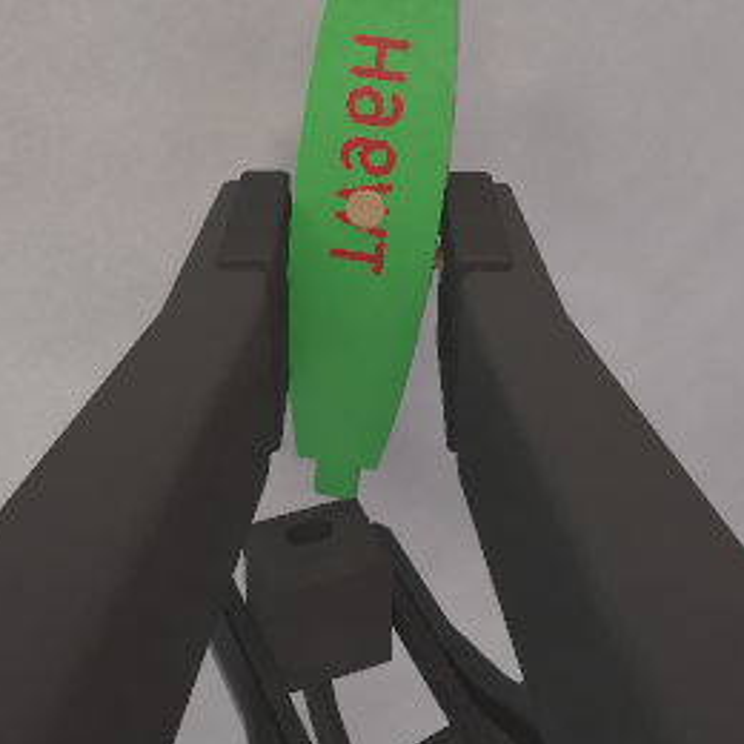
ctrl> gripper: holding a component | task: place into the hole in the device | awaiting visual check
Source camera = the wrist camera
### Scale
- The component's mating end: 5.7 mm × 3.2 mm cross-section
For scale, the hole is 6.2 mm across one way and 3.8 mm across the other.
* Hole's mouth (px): (308, 531)
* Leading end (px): (335, 490)
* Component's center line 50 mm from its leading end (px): (383, 95)
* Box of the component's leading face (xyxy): [312, 481, 357, 499]
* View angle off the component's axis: 58°
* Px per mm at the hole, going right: 8.0
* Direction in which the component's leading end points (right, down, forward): [-0.12, 0.96, 0.26]
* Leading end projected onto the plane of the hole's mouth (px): (335, 528)
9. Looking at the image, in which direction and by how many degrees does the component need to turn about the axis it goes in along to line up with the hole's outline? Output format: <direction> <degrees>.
counterclockwise 30
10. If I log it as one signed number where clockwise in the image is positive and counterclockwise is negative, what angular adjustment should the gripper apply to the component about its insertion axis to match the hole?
-30°
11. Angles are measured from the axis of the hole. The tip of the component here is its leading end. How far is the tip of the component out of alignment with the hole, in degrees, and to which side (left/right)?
7 degrees, left
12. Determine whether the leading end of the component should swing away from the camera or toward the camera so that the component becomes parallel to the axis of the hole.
Away
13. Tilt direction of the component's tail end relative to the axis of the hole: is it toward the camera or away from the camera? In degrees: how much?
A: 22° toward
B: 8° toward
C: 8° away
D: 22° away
C
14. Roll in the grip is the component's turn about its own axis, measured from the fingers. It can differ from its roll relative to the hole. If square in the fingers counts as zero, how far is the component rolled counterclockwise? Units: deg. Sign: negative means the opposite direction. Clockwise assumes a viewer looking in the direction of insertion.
-8
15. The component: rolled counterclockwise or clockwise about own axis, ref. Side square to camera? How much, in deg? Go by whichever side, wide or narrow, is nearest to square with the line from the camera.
Clockwise, 6°
